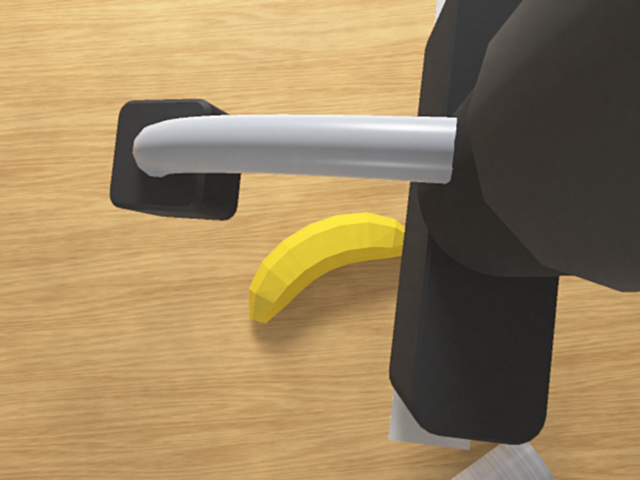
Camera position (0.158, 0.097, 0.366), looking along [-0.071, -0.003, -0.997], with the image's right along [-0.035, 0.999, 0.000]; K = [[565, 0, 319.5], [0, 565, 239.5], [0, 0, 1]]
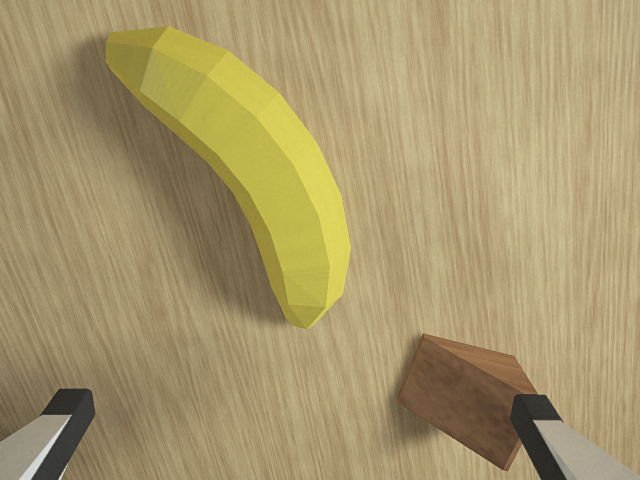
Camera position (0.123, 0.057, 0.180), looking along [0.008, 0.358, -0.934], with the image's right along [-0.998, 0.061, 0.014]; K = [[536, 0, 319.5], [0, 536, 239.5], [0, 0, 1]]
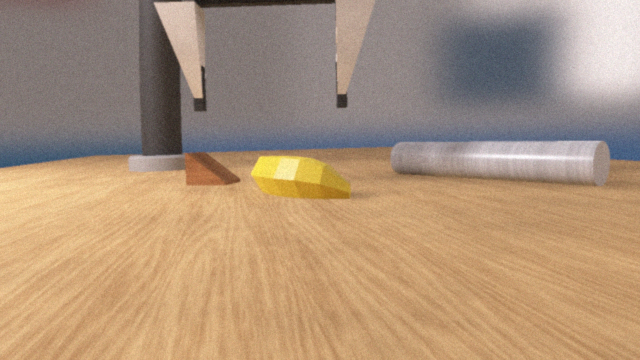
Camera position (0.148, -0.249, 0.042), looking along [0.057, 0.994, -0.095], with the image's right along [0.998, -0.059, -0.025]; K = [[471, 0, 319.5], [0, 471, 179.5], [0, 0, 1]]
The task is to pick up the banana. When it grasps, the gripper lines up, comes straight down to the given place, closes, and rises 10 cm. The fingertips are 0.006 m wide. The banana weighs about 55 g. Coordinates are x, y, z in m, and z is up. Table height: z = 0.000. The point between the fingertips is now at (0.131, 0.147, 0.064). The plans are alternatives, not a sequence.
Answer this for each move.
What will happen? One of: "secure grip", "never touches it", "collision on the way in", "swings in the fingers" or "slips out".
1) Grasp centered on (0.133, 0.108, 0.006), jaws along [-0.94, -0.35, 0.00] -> secure grip
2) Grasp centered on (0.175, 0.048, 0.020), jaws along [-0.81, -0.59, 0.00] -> never touches it
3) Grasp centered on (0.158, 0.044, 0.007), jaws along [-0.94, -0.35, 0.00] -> slips out
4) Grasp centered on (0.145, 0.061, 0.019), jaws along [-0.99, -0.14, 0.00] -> slips out
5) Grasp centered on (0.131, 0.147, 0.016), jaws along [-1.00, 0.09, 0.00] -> slips out
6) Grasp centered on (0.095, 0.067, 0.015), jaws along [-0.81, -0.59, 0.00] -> collision on the way in
